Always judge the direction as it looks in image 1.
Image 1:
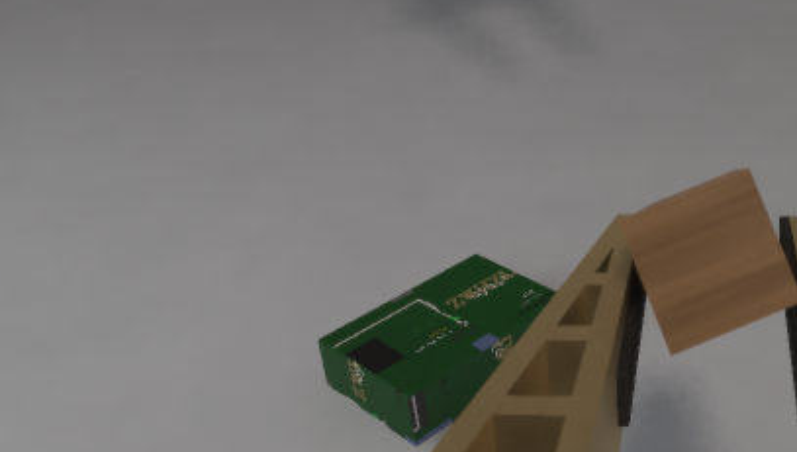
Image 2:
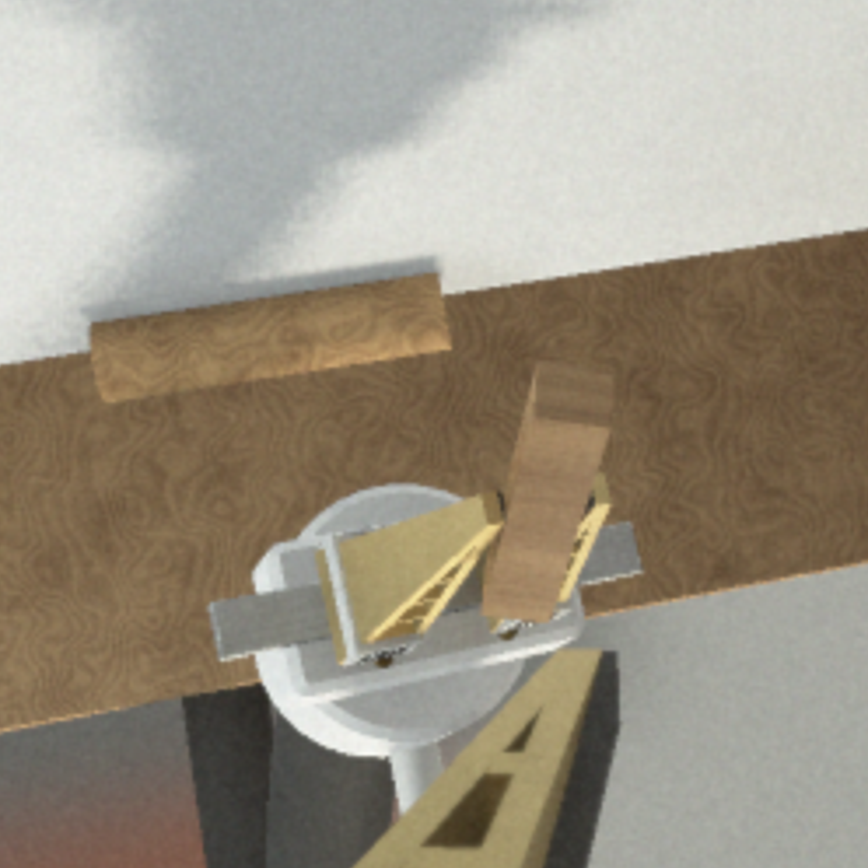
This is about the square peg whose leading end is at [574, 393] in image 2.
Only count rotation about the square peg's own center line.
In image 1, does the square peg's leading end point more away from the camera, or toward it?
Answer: Away
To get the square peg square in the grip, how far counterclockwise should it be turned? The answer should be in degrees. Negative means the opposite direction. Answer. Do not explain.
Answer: -23
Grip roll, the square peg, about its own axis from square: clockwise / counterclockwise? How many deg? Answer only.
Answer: Counterclockwise, 23 deg
